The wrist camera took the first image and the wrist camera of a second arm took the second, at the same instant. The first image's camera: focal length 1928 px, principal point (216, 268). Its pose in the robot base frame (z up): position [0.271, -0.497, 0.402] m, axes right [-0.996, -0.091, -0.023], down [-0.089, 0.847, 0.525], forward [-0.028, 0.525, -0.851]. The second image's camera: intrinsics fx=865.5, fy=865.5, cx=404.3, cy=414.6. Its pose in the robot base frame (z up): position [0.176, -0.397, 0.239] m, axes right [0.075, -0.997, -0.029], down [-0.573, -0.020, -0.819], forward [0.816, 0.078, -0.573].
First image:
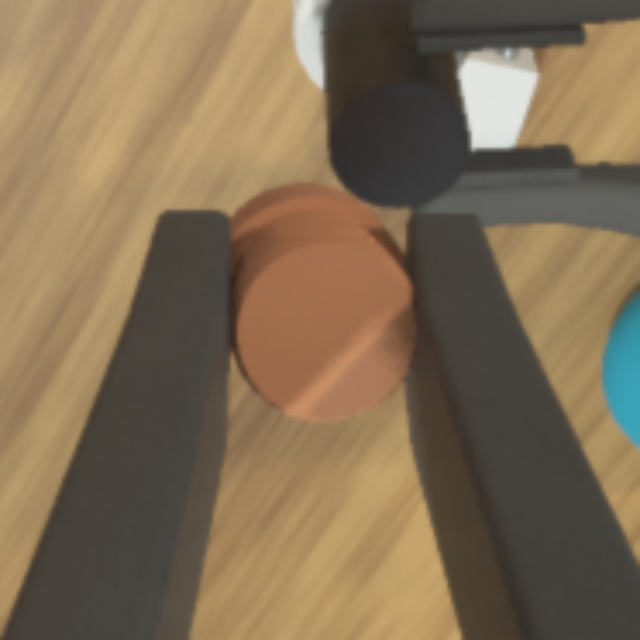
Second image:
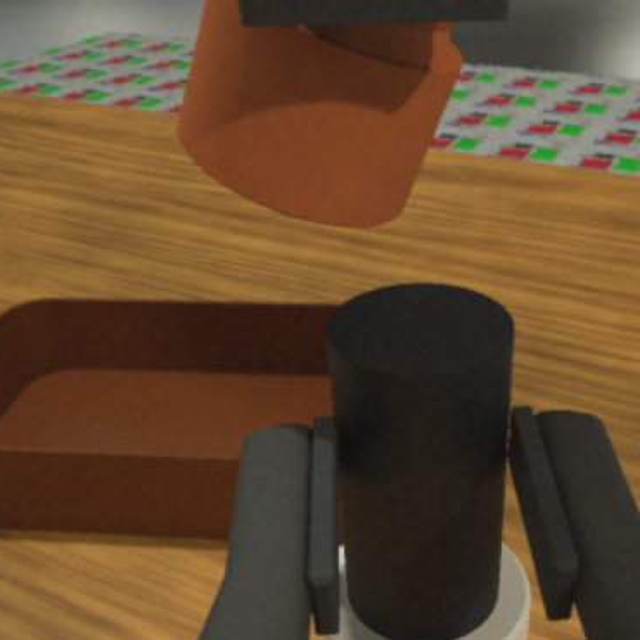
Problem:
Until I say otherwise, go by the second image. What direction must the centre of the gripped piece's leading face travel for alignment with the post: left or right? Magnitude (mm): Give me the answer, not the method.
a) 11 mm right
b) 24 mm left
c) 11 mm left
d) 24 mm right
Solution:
a
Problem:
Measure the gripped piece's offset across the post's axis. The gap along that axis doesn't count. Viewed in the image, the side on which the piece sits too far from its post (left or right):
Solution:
Left
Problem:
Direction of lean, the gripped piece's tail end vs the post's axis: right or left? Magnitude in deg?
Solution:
Right, 22.1°
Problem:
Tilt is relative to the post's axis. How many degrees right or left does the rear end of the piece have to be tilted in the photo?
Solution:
22.1° left.
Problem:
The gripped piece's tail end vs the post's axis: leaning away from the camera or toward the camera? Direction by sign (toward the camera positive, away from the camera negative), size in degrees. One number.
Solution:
3.9
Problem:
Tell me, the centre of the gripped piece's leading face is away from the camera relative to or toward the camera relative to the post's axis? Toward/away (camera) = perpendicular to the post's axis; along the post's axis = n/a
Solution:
Away
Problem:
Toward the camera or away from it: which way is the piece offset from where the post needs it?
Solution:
Away
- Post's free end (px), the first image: (399, 146)
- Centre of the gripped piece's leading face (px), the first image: (303, 276)
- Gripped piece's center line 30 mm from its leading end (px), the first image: (322, 323)
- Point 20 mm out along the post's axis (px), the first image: (410, 231)
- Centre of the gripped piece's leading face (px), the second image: (294, 165)
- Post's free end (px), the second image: (420, 325)
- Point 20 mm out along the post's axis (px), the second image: (417, 96)
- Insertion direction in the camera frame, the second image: [0.02, 0.82, 0.57]
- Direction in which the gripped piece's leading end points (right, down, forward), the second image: [-0.36, 0.74, 0.56]
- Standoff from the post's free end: 11 mm
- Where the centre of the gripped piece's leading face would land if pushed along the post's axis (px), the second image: (304, 273)
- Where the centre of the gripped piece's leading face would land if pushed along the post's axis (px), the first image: (301, 228)
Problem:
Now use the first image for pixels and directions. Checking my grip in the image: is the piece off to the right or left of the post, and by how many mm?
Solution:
Left, 12 mm
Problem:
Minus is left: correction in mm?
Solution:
12 mm
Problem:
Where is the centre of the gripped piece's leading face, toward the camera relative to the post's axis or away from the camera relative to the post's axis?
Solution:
Away
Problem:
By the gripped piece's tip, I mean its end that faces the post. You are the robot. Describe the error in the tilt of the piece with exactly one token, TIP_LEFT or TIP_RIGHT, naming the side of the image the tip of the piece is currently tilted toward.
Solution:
TIP_LEFT
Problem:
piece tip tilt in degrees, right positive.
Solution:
-4.7
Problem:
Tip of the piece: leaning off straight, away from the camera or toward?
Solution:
Away
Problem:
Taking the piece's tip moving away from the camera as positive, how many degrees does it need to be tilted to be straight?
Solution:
-22.0°
